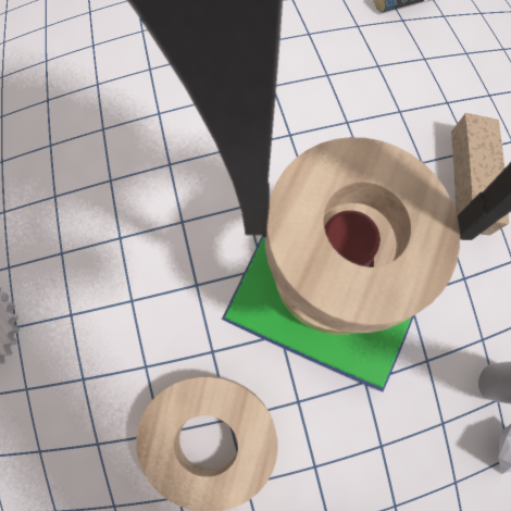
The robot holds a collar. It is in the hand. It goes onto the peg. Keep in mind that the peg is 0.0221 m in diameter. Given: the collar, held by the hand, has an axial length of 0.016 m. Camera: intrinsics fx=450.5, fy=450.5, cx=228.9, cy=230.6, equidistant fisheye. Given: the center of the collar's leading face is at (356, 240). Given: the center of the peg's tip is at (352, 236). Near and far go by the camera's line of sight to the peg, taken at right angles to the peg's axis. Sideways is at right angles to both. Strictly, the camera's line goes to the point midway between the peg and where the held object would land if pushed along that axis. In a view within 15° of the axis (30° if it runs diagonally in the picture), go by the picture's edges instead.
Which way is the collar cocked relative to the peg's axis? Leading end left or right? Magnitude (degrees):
Left, 4°

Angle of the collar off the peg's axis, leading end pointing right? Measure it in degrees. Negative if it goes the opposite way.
-4

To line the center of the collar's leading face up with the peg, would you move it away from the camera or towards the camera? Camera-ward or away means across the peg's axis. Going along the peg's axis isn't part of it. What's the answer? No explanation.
Away

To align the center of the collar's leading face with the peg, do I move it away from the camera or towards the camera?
Away

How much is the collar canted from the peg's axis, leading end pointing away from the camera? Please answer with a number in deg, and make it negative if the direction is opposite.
-5

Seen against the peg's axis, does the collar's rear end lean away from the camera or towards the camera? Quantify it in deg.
Away, 5°

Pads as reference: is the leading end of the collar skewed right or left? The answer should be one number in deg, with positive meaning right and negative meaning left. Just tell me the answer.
0

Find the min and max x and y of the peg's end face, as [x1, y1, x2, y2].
[327, 213, 376, 260]

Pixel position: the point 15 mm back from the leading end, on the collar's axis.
(367, 223)

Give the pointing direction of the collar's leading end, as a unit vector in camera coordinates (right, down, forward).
[0.04, 0.37, 0.93]

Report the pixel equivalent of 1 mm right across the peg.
2.7

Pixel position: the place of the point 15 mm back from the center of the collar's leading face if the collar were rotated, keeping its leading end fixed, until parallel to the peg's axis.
(363, 226)

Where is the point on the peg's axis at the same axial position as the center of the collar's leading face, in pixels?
(356, 224)

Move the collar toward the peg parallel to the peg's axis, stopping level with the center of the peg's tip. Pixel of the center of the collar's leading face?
(352, 251)
